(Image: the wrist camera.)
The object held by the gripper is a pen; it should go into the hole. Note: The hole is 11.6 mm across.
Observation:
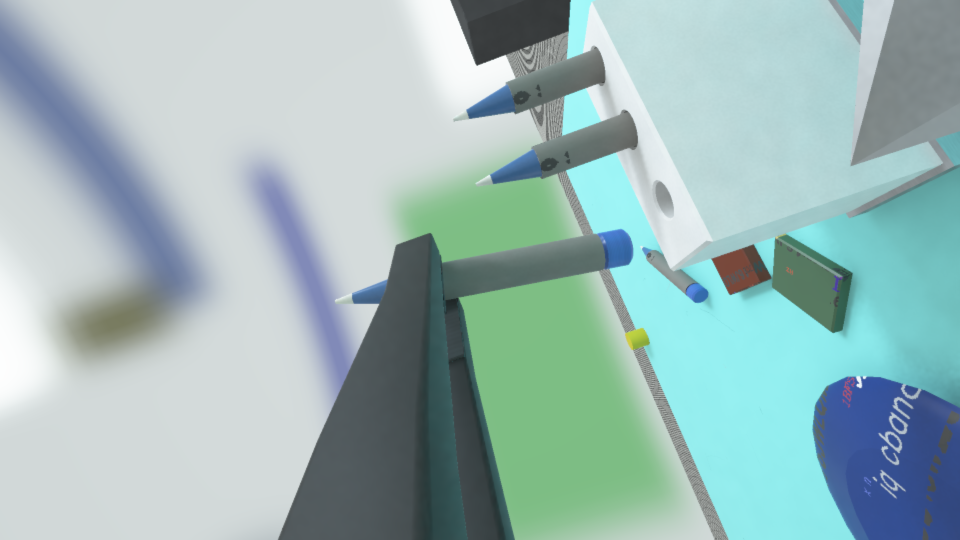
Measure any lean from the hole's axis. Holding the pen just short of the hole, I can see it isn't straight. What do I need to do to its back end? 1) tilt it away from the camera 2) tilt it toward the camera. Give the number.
1

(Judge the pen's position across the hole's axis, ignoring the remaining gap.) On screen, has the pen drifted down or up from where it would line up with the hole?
Down

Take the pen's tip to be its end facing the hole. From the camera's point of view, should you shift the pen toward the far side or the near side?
The far side

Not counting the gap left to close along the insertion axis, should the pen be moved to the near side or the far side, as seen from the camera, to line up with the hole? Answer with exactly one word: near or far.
far

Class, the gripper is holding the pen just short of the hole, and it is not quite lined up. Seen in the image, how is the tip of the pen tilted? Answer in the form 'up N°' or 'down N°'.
down 8°

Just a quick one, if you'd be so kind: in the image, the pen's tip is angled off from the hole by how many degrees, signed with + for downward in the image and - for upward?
+8°
